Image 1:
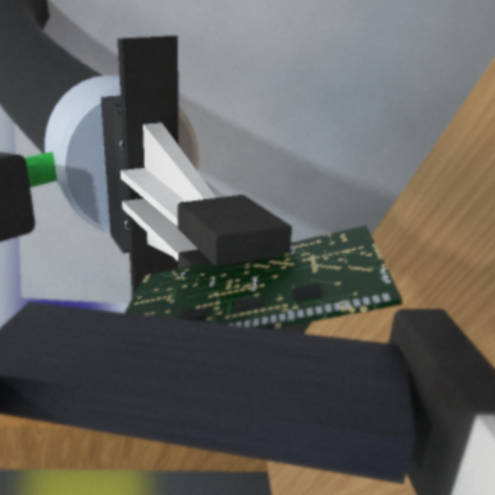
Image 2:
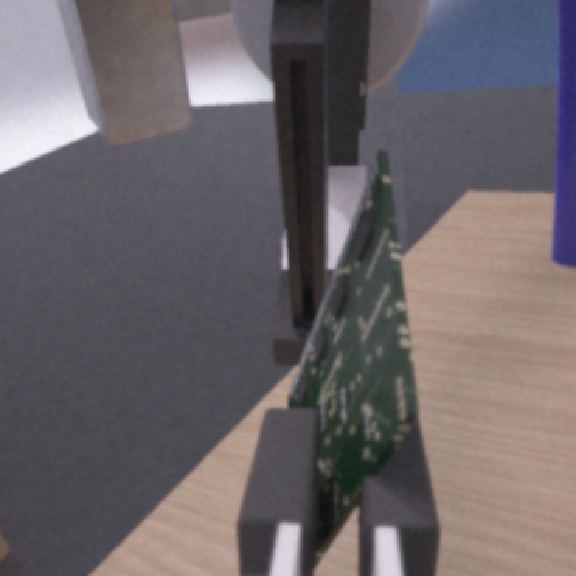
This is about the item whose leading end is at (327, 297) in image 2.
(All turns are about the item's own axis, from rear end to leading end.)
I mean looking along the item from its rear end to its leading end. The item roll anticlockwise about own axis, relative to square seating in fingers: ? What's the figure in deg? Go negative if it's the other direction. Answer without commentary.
-16
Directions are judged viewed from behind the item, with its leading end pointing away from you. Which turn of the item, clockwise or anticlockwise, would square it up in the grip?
Anticlockwise
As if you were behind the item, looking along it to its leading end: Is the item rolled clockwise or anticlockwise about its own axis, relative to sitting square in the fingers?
Clockwise
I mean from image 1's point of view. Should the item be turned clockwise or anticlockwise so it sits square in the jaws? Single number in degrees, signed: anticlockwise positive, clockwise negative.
-16
